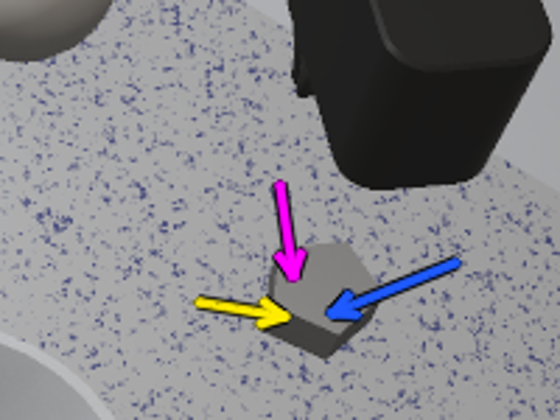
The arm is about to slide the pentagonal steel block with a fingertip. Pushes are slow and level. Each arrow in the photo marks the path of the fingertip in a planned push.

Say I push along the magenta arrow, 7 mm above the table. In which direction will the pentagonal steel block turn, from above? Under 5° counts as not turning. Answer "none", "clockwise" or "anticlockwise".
anticlockwise

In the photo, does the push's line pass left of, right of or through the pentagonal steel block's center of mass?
Left of it

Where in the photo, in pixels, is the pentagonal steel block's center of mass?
[318, 297]

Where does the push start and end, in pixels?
From [279, 184] to [293, 276]
